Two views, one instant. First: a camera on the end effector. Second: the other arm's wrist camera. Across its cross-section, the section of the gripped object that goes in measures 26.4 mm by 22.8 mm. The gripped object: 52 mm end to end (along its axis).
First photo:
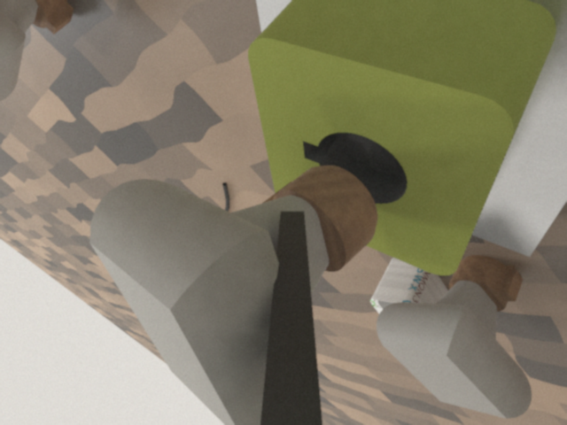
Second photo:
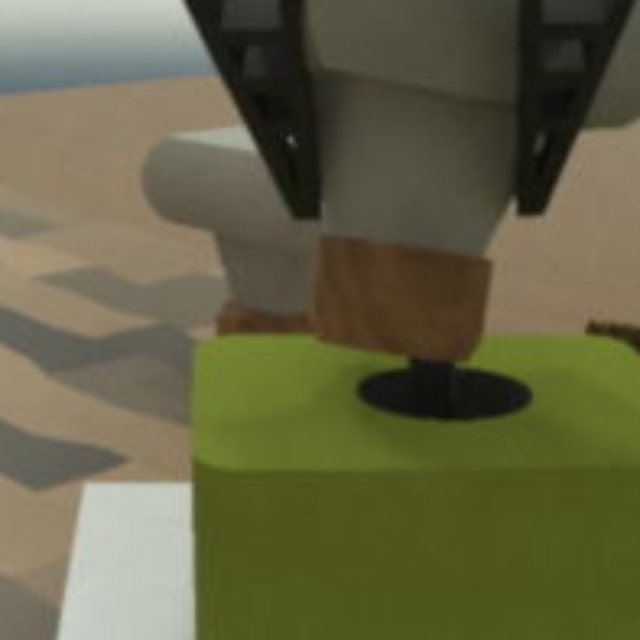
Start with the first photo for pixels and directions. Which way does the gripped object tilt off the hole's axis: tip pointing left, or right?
Right

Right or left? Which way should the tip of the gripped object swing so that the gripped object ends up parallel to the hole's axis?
Left

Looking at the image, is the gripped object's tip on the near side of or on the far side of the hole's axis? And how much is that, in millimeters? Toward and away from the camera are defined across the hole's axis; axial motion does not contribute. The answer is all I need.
Far side, 7.0 mm

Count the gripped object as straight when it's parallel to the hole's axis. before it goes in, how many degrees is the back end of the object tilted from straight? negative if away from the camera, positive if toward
+4°

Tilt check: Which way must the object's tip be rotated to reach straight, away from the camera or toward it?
The tip must be rotated 4° toward the camera.

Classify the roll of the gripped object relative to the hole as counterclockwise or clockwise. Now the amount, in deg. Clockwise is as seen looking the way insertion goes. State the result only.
Counterclockwise, 17°

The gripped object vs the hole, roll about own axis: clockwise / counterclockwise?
Counterclockwise
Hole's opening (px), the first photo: (360, 170)
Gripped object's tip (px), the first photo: (344, 200)
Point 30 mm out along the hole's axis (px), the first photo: (297, 271)
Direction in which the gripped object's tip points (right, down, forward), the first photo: [0.69, -0.55, 0.46]
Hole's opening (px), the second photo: (444, 392)
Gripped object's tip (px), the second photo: (391, 351)
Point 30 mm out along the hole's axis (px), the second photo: (453, 163)
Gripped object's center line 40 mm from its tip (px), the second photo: (437, 44)
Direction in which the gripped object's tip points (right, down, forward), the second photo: [-0.15, 0.99, 0.03]
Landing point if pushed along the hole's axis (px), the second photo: (390, 388)
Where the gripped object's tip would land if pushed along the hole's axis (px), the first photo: (353, 185)
